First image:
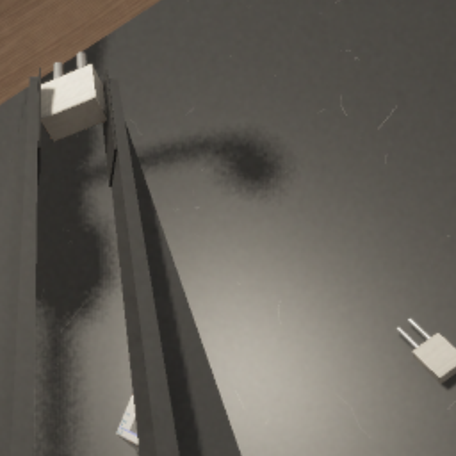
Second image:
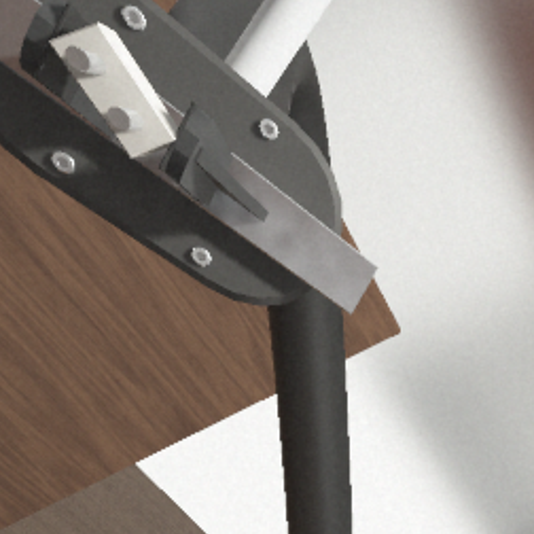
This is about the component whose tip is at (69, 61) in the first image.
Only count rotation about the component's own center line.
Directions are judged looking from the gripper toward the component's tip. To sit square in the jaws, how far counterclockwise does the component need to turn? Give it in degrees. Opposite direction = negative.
-28.5

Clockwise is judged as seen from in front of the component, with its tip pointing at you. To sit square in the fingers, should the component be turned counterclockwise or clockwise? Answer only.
Counterclockwise

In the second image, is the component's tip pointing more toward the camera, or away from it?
Toward

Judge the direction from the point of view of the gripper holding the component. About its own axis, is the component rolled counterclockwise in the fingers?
Yes
